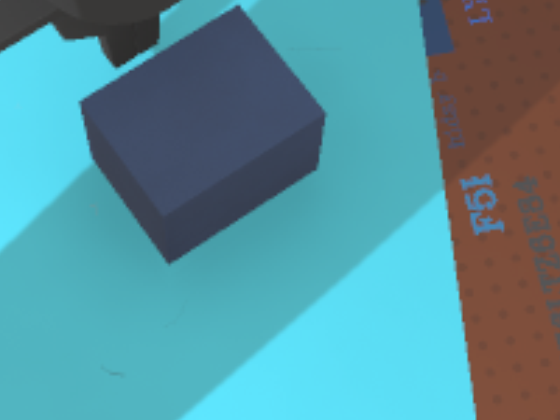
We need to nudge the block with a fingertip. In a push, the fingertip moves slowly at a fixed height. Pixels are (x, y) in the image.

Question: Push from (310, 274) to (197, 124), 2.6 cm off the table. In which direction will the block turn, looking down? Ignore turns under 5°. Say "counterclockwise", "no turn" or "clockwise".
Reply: no turn

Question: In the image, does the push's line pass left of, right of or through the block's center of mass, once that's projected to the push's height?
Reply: Through it
